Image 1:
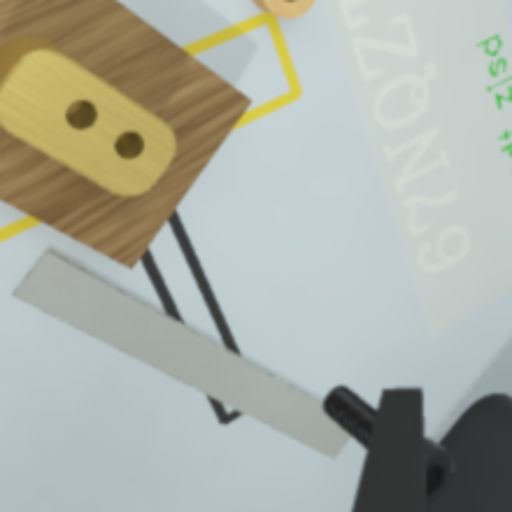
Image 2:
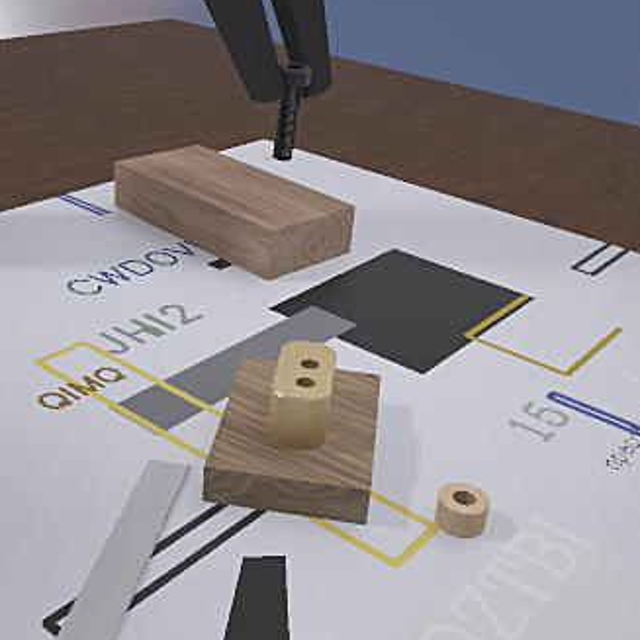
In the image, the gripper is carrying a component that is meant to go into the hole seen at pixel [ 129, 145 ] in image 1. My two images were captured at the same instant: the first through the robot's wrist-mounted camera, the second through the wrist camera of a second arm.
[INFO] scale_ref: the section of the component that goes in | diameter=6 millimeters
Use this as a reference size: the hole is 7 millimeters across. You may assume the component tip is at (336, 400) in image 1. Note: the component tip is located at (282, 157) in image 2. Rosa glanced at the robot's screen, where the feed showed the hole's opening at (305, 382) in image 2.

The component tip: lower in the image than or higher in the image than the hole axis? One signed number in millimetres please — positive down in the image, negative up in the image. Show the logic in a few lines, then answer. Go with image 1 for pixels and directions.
Tip at (336, 400), hole at (129, 145)
Gap along the axis ≈ 87.0 mm
Pushed straight in, it lands at (176, 230)
Its miss has a component of 92.8 px down in the image
Scale that way ≈ 3.89 px/mm
Offset = 92.8 / 3.89 = 23.9 mm
So: 23.9
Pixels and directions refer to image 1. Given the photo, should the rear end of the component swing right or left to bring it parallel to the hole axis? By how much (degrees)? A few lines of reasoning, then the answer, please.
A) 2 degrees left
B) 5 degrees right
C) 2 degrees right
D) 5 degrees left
Tip at (336, 400)
20 mm back along its center line: (405, 457)
If it were straight, that would be at (396, 463)
The difference has a component of 9.6 px right
At about 5.99 px/mm, that's 9.6 / 5.99 = 1.6 mm
Its rear end leans asin(1.6 / 20) = 5° that way, so its tip points left
So: D
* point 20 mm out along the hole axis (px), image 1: (154, 168)
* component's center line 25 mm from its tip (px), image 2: (294, 73)
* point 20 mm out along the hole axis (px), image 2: (310, 331)
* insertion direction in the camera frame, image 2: [-0.07, 0.90, 0.44]
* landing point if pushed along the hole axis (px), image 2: (262, 412)
